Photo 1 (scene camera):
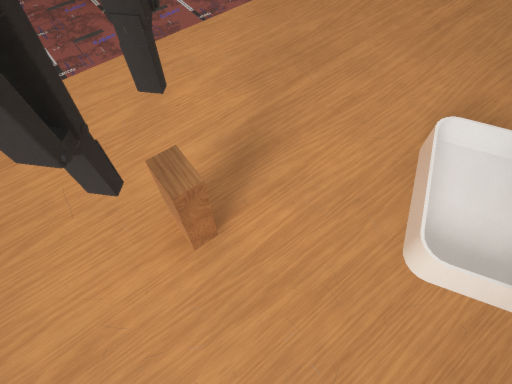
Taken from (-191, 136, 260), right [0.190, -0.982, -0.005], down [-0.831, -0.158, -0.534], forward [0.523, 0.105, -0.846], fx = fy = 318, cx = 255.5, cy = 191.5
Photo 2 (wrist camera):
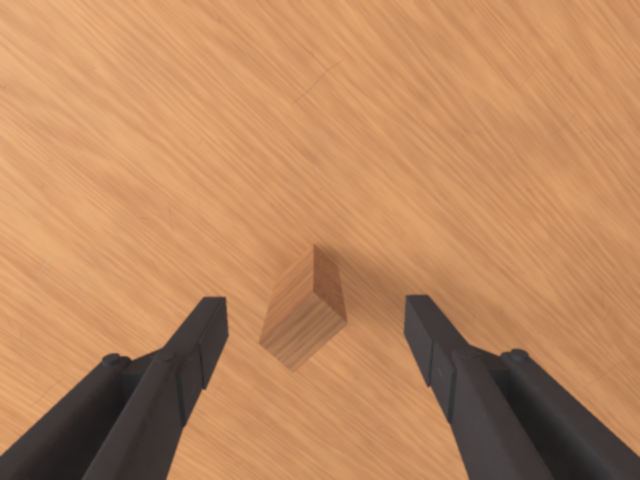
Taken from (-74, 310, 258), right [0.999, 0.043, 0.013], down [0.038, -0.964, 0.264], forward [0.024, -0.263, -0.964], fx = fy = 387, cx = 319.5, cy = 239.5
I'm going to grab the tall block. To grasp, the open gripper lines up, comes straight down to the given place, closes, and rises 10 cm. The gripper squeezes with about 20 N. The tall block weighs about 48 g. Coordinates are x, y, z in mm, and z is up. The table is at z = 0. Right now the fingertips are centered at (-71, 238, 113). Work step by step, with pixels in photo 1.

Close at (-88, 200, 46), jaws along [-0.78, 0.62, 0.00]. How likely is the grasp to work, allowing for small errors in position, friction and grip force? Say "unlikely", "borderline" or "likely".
Open fingertips: (158, 245) and (237, 189)
Their height above the table: 46 mm
Way in: clear.
The fingers overlap it by 40 mm from their tips.
Width at the pads: 23 mm
Once gripped, the pads press on it head-on.
Weight: about 48 g
Center of mass: (186, 202), 17 mm horizontally from the middle of where it's gripped
The pads can hold that.
Answer: likely
